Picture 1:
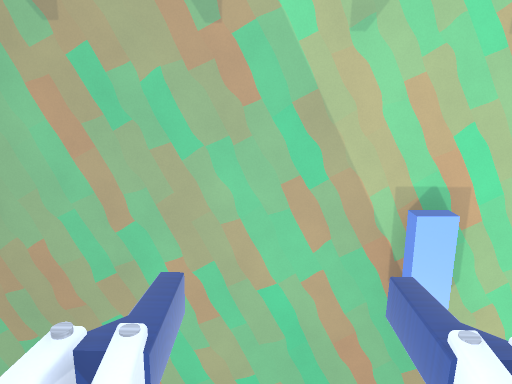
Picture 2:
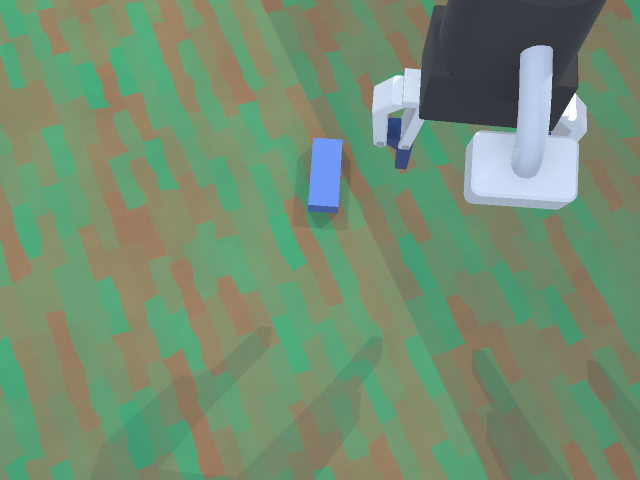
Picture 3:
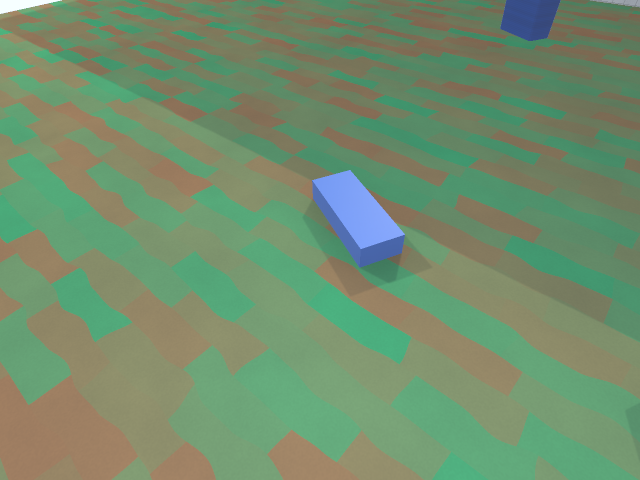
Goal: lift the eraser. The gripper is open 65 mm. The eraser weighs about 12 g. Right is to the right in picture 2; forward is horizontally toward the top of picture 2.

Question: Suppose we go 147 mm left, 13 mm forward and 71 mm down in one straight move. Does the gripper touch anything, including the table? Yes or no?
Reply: No
